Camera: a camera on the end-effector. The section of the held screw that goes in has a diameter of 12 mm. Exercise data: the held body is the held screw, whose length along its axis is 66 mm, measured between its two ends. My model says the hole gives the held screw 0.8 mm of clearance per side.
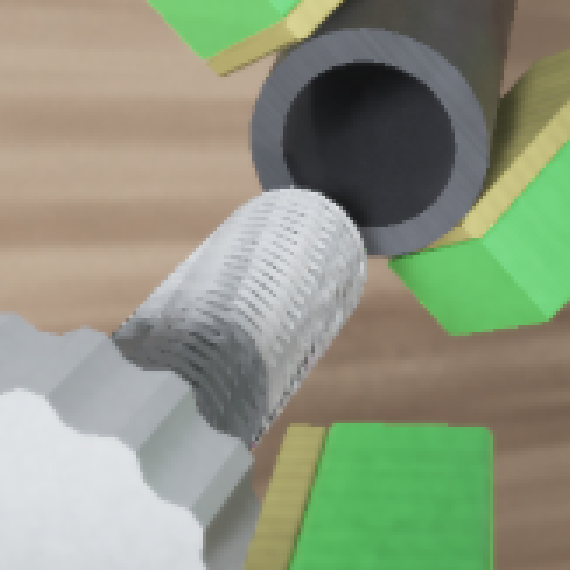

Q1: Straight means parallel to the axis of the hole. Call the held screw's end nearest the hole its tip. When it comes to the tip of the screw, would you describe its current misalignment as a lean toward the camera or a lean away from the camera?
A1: Away
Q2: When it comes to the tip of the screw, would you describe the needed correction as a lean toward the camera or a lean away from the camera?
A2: Toward
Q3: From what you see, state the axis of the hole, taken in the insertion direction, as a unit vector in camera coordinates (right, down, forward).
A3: [0.05, -0.50, 0.86]
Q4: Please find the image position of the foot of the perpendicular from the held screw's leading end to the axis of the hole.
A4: (362, 165)
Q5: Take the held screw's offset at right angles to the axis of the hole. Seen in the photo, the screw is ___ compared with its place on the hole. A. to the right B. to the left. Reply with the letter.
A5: B
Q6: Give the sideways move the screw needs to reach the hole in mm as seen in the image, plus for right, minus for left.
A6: +2.5 mm
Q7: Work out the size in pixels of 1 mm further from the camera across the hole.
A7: 12.1
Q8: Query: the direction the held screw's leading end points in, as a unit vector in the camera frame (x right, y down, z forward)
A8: [0.16, -0.41, 0.90]
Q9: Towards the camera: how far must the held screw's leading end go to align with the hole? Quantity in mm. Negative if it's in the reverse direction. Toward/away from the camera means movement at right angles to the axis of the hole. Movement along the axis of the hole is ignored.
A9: +9.3
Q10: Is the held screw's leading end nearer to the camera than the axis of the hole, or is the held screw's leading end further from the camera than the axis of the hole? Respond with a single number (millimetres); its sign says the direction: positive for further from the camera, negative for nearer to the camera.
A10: +9.3
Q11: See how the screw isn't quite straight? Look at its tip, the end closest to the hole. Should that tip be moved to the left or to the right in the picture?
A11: Left
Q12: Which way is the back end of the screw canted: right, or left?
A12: It's canted left.
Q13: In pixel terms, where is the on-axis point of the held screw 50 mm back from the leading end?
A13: (77, 516)
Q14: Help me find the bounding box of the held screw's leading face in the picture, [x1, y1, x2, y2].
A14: [225, 188, 368, 330]
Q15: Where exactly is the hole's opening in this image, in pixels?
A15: (368, 146)
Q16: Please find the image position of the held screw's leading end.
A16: (296, 260)
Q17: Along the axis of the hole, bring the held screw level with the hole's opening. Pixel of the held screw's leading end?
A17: (303, 239)
